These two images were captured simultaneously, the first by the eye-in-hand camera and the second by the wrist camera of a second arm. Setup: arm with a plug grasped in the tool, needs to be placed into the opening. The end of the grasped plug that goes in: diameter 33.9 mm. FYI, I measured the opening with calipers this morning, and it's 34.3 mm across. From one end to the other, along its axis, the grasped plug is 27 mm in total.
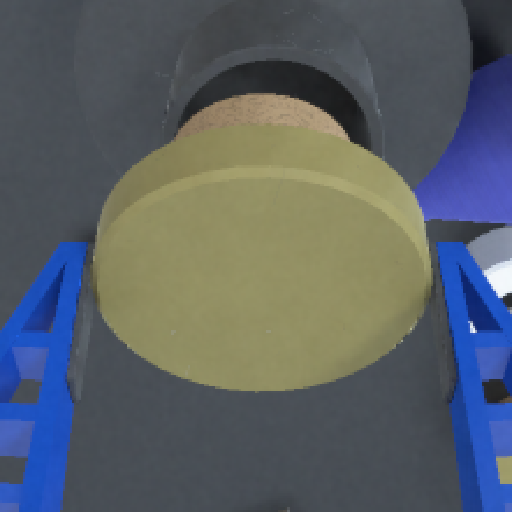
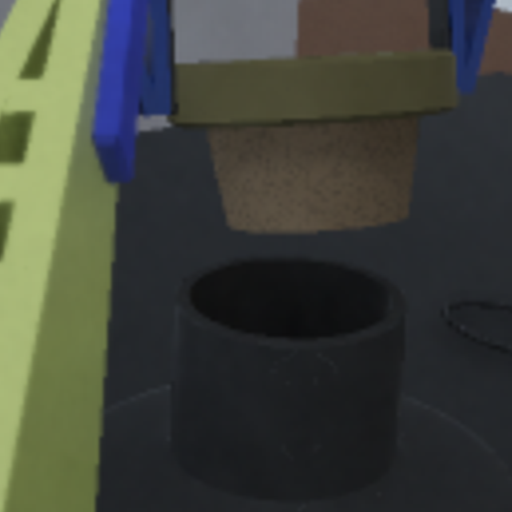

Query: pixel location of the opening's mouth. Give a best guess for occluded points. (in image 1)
(273, 151)

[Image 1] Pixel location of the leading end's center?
(261, 167)

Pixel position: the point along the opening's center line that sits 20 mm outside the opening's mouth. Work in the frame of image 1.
(272, 211)

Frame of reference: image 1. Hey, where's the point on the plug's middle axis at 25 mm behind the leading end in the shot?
(261, 288)

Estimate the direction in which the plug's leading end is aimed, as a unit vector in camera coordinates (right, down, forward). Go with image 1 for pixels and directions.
[0.00, -0.62, 0.78]

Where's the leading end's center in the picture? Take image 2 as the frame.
(318, 219)

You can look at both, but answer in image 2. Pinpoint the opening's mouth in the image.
(291, 296)

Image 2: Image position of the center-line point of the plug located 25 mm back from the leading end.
(310, 66)

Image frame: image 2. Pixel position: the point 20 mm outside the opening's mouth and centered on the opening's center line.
(297, 182)

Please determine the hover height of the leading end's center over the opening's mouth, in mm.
15.1 mm

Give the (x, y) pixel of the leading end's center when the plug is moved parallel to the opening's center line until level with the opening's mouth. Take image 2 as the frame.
(313, 306)

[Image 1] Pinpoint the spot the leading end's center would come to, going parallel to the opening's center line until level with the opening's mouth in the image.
(262, 124)

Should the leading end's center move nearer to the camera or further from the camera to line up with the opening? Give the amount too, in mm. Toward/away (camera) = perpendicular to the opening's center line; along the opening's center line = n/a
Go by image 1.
Further, 5.1 mm

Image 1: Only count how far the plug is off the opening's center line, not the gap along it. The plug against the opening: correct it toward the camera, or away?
away

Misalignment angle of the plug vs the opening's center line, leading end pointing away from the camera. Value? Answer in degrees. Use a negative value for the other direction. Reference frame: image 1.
-13.9

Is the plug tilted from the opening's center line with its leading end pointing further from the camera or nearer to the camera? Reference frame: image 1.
Nearer

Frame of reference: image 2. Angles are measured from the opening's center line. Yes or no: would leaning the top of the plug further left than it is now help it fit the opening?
no
